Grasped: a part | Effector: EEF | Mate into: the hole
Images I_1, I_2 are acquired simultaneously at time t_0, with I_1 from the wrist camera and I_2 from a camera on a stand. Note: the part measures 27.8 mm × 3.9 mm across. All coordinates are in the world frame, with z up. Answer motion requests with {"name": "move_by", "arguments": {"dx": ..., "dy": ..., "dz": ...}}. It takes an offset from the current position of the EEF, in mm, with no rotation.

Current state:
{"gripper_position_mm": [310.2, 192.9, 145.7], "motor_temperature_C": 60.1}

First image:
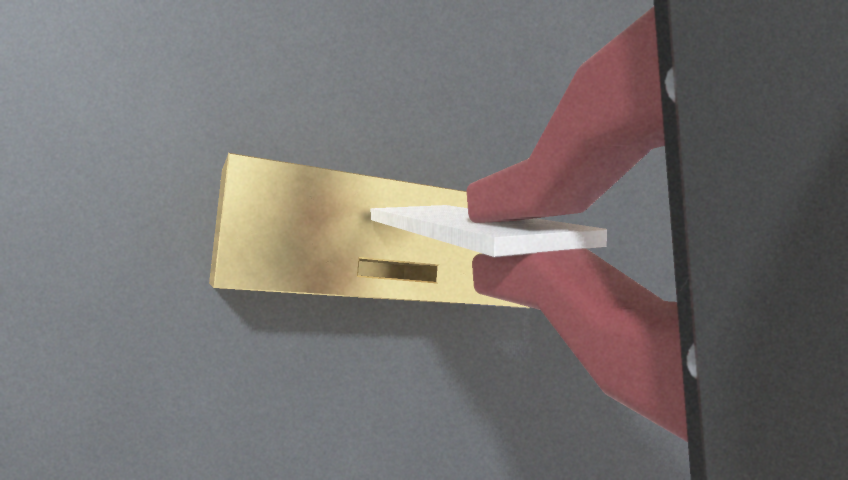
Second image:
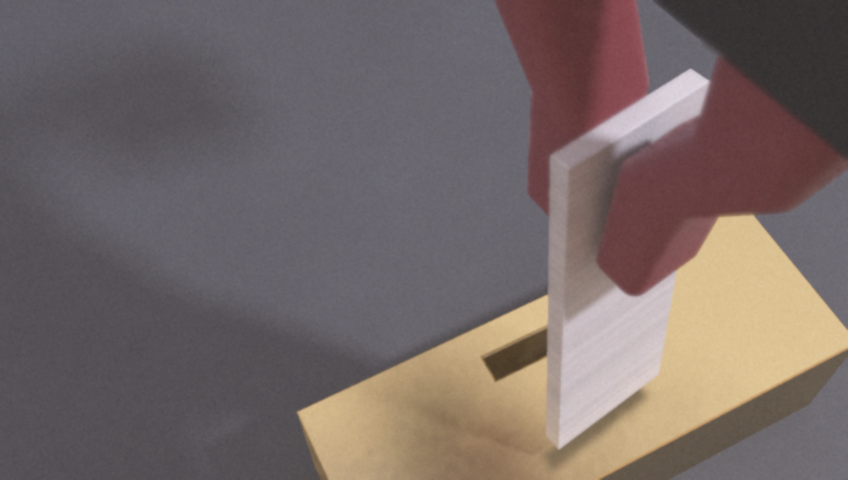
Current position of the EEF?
[310.2, 192.9, 145.7]

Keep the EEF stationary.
{"name": "move_by", "arguments": {"dx": 0.0, "dy": 0.0, "dz": 0.0}}
